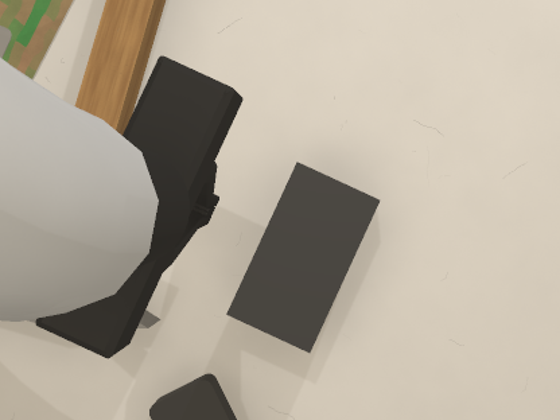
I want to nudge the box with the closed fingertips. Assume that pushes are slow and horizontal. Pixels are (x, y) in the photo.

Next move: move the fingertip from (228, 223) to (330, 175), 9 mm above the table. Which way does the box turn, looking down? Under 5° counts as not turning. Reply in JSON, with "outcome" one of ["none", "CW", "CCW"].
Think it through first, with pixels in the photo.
In the photo, it goes mostly right.
The center of mass is at (305, 253).
The push's line passes above the center of mass.
Pushing right, above the center of mass, turns it clockwise.
Answer: {"outcome": "CW"}
